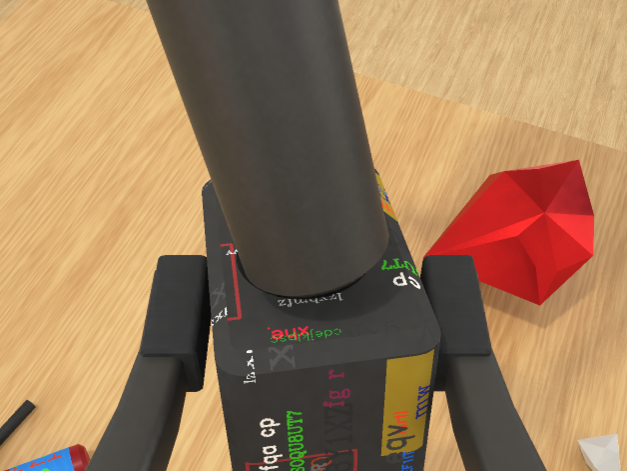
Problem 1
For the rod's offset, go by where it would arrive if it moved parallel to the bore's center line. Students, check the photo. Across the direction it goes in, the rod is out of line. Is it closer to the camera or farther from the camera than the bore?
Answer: Closer
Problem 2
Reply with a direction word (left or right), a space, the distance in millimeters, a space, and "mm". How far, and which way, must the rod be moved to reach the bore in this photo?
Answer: left 2.0 mm
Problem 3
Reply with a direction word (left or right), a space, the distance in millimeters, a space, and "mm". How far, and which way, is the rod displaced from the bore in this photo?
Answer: right 2.0 mm
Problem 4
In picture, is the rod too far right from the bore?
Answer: Yes
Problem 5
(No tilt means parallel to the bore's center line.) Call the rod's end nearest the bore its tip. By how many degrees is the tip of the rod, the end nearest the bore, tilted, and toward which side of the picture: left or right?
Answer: 12° to the right
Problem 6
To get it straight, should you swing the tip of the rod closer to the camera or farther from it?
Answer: farther
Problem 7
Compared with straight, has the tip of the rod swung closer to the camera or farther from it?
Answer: closer
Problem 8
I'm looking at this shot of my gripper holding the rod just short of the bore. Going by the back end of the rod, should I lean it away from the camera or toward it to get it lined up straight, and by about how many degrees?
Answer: Toward the camera, 5°
